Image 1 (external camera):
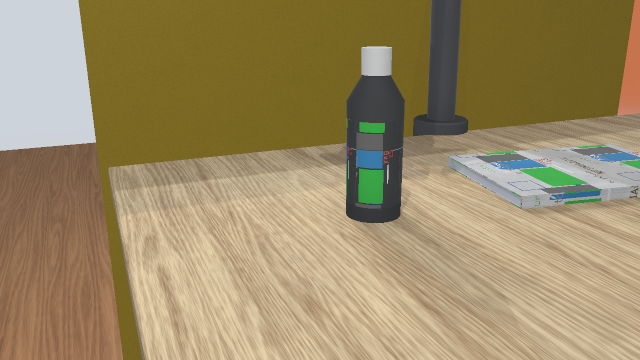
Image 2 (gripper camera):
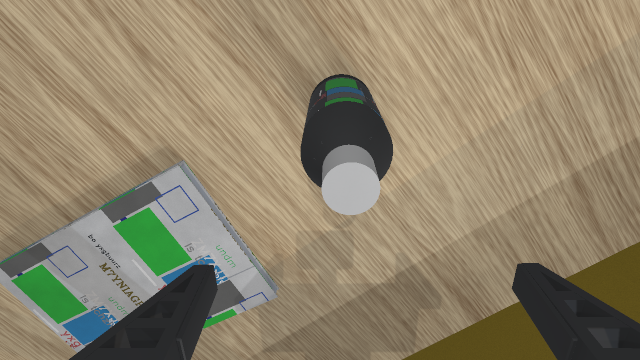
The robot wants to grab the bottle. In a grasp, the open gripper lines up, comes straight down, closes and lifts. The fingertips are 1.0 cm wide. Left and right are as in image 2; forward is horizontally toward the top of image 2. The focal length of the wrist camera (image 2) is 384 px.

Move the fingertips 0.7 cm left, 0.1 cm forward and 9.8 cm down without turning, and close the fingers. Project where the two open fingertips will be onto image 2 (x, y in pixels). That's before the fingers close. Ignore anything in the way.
(251, 161) and (424, 158)

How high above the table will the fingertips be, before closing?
13.1 cm

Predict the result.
It's held firmly, and lifts cleanly.

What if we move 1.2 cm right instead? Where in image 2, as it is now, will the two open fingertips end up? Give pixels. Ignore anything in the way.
(252, 277) and (551, 276)
